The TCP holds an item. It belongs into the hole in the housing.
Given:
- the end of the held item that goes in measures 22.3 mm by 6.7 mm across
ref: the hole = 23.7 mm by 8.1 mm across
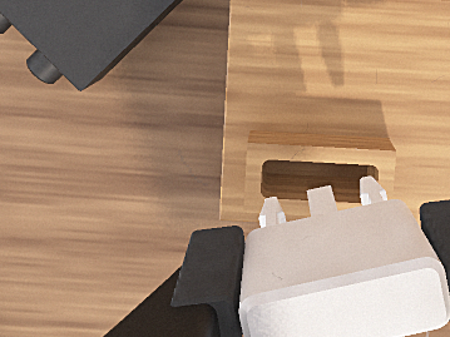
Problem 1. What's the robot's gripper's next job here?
Turn the item 15° clockwise, as seen from its tail end. Then guide it straight in.

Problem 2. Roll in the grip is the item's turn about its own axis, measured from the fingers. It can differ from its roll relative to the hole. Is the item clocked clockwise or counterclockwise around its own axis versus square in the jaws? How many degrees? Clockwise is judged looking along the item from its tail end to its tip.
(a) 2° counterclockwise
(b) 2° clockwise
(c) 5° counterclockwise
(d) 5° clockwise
c

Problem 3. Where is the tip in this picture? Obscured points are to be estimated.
[322, 204]

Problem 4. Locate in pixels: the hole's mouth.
[319, 181]

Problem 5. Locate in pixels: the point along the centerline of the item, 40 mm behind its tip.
[346, 312]

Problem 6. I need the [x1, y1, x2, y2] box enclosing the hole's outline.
[260, 160, 378, 203]

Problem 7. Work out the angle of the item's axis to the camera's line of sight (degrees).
20°

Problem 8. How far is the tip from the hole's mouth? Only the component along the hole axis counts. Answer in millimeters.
13.3 mm

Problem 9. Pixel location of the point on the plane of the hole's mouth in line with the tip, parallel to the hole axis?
[318, 181]

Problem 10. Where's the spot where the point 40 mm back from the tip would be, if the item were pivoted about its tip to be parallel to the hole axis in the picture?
[338, 314]

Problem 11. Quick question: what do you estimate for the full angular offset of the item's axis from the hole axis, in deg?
2°
